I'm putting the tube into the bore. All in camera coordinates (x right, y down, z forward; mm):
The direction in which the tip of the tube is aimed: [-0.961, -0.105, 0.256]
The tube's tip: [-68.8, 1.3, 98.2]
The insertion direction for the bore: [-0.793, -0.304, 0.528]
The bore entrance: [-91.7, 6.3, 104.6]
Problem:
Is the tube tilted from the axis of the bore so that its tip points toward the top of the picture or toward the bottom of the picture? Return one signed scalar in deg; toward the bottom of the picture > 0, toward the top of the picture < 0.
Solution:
+2

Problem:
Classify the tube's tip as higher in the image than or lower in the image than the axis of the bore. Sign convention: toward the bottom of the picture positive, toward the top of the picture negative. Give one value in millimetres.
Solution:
-7.5

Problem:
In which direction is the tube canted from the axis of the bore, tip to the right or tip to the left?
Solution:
left

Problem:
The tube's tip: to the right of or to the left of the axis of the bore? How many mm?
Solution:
right, 11.6 mm
